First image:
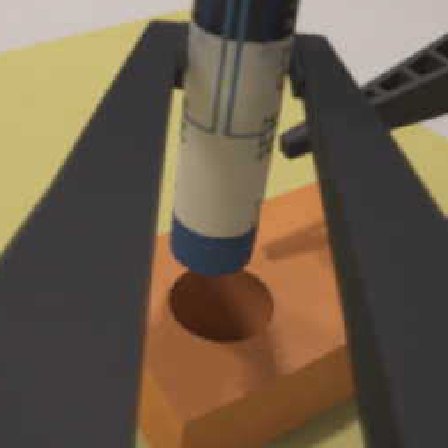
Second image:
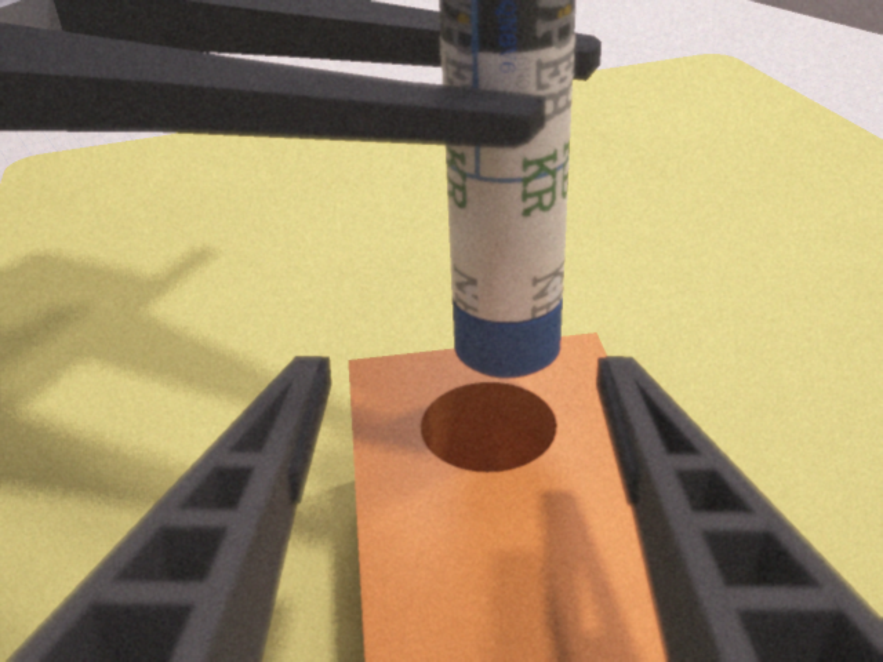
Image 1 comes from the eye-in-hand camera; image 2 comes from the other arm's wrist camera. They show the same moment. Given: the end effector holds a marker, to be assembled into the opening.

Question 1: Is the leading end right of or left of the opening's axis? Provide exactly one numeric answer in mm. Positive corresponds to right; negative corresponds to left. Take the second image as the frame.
3
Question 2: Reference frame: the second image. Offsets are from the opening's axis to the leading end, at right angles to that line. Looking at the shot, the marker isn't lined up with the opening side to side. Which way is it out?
Right
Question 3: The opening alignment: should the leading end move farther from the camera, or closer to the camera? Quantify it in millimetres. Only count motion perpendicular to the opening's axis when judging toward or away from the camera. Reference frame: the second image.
closer, 3 mm
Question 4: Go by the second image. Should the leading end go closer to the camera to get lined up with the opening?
yes
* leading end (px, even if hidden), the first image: (211, 249)
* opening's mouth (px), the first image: (221, 301)
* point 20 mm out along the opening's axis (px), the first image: (231, 240)
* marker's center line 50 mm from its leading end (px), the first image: (240, 40)
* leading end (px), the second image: (507, 348)
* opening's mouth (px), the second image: (488, 424)
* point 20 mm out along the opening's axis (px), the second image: (486, 332)
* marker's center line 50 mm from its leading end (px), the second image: (507, 58)
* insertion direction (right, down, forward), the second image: [0.05, 0.81, 0.58]
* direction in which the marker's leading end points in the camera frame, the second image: [0.04, 0.81, 0.59]
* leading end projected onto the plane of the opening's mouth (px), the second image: (507, 414)
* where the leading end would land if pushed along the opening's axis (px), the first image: (205, 293)
